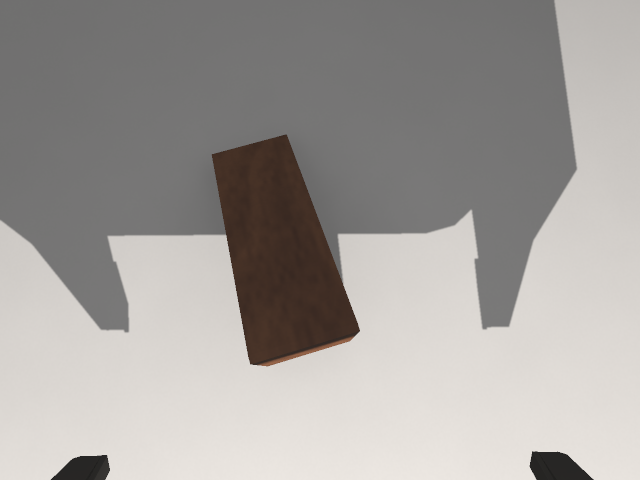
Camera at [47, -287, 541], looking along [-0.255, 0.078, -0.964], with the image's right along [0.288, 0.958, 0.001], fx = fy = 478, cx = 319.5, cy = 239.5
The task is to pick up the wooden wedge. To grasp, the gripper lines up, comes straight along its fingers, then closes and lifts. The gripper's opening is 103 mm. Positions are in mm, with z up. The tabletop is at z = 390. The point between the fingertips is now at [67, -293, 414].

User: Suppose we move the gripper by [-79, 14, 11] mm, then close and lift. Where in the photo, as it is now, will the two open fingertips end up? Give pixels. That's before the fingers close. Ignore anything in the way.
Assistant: [92, 145] and [477, 143]

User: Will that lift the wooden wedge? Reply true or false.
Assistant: false

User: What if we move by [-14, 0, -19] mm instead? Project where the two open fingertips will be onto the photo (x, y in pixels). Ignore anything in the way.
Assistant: [129, 400] and [483, 397]
